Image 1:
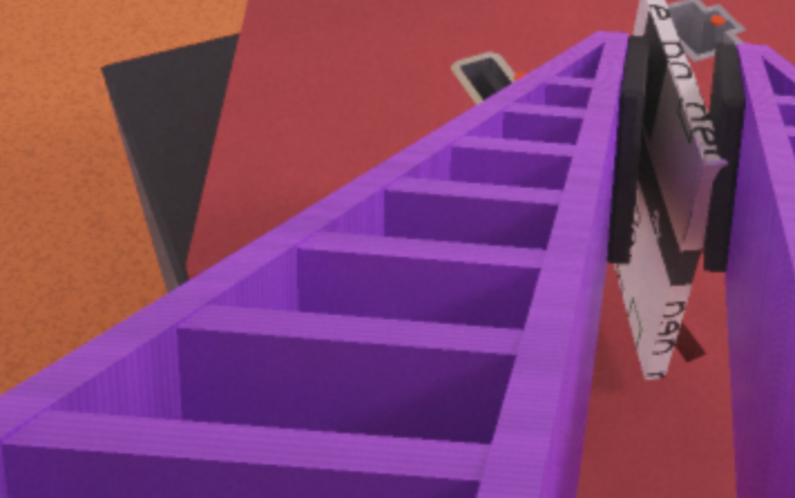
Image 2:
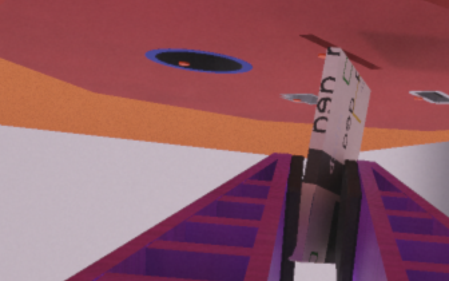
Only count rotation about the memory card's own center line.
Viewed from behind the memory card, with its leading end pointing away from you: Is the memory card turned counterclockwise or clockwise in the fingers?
Counterclockwise

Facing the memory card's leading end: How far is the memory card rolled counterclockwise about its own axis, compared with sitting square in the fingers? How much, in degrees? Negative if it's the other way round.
-17
